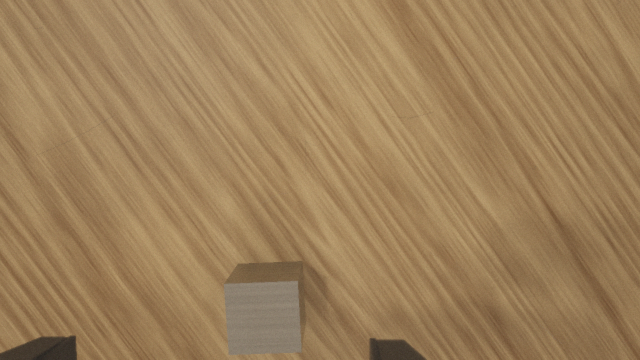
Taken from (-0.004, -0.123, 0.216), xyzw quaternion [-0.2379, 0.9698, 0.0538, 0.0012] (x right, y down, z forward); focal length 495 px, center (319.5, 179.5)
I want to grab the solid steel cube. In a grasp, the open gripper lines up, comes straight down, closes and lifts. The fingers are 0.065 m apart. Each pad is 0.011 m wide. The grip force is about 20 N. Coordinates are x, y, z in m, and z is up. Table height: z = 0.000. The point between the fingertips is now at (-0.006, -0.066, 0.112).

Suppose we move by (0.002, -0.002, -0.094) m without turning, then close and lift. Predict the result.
The fingers miss it, and close on air.
